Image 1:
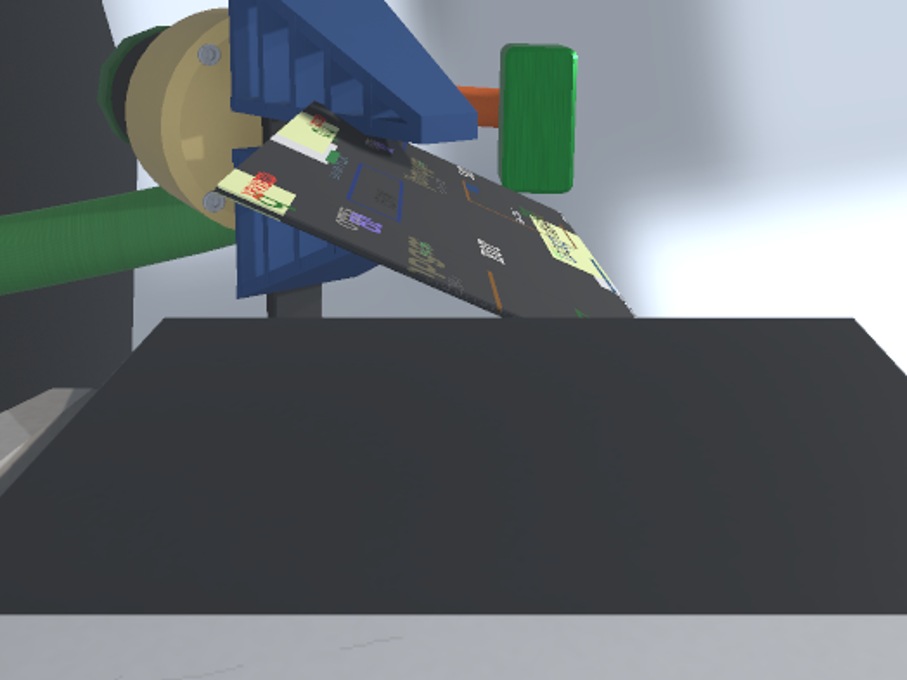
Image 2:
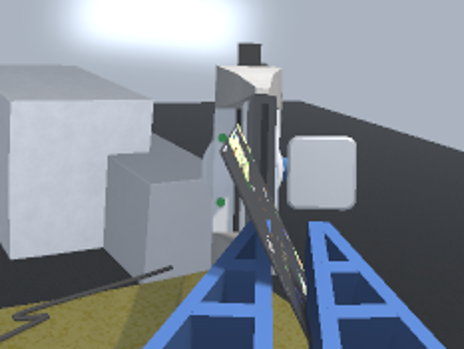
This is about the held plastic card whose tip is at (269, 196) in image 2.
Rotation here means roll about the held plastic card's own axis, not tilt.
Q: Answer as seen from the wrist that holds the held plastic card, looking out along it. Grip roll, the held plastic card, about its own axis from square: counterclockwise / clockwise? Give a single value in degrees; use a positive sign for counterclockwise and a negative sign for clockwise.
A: 25.8
